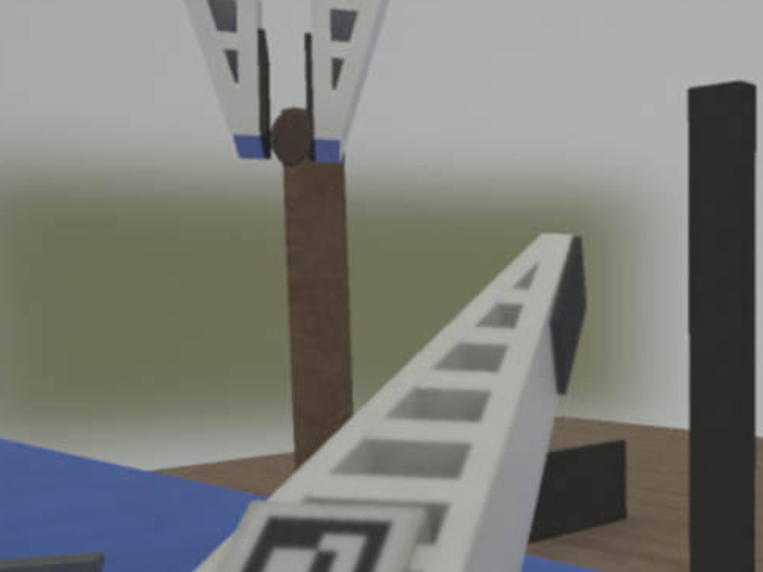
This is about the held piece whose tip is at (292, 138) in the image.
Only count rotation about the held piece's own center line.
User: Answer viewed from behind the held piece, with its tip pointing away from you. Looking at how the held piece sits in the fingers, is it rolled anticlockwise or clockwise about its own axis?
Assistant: anticlockwise
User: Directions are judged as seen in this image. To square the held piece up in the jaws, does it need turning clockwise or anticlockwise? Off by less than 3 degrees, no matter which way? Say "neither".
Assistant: anticlockwise
